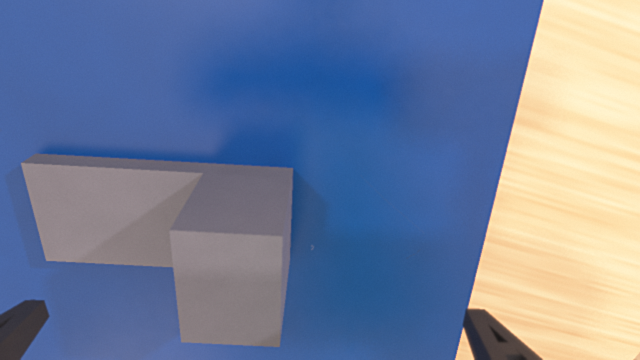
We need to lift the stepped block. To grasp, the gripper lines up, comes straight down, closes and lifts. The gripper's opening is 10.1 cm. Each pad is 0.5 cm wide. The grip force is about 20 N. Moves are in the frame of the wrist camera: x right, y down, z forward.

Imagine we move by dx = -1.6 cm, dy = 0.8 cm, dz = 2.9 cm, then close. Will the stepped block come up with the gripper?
No

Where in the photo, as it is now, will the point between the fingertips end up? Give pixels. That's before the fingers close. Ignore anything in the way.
(219, 310)

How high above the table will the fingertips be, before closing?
6.0 cm

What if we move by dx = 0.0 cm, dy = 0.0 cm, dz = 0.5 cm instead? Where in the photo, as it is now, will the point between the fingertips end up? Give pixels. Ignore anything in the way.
(258, 305)

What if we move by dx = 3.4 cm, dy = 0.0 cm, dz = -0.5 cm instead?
(398, 318)
